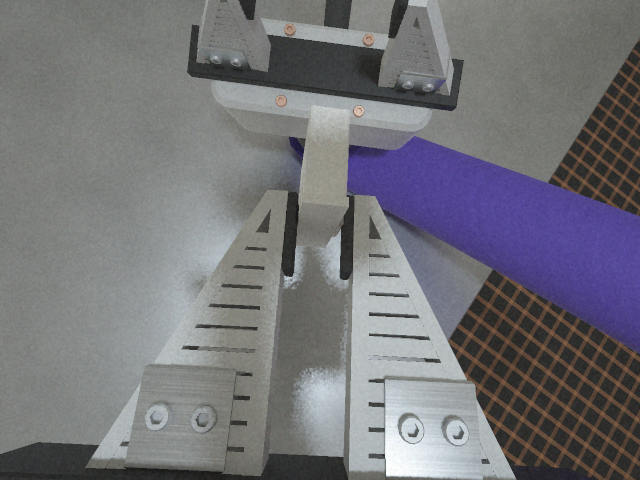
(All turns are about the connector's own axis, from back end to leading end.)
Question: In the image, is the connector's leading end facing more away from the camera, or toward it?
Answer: away
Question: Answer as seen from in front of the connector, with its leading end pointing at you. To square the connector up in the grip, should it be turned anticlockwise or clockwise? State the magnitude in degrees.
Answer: 6° clockwise
